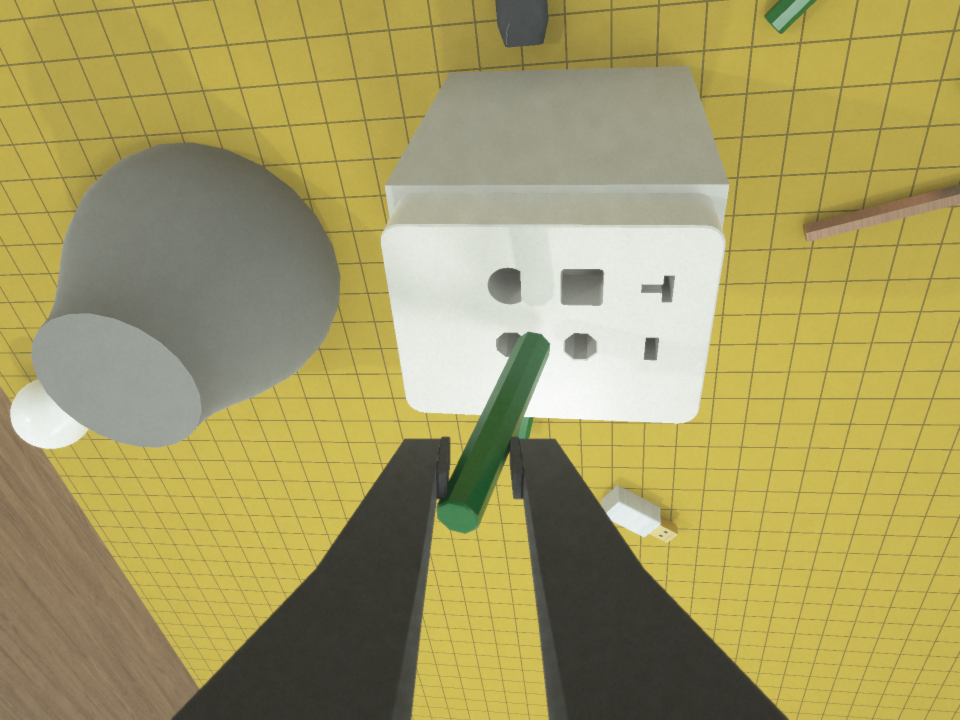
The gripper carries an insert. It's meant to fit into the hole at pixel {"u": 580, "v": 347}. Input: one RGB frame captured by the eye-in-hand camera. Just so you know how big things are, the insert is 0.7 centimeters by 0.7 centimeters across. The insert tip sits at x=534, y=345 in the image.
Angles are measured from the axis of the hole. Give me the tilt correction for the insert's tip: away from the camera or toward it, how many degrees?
Toward the camera, 2°
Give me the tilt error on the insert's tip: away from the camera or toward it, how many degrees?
Away from the camera, 2°
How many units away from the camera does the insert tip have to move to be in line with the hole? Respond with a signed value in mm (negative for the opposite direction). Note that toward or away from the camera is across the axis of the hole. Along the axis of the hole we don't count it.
5.2
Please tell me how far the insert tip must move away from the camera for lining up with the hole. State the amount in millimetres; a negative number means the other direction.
5.2
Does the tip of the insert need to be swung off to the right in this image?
No.
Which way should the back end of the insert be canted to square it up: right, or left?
It should be canted right.
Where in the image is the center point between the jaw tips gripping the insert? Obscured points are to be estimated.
x=480, y=448
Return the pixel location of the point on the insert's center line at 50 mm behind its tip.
x=458, y=514
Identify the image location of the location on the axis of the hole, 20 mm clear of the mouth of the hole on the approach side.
x=578, y=404
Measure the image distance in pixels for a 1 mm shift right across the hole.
4.5
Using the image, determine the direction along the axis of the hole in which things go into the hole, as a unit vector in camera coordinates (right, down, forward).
[0.13, -0.60, 0.79]
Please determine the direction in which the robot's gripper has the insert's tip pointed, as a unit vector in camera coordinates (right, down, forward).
[0.30, -0.56, 0.77]
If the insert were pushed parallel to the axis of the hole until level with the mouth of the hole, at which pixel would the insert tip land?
x=536, y=324
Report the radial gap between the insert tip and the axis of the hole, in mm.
11.4 mm
